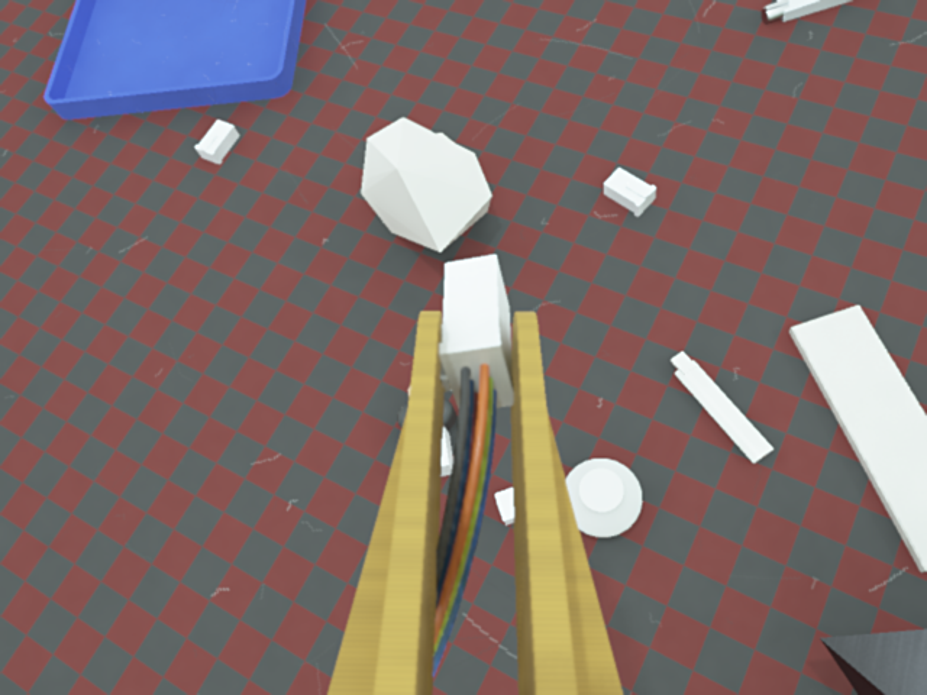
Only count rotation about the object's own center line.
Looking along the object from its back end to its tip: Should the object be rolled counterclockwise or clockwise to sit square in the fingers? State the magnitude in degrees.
12° clockwise
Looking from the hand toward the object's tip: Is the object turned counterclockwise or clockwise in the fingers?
Counterclockwise
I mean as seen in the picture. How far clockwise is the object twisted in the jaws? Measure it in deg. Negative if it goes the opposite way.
-12
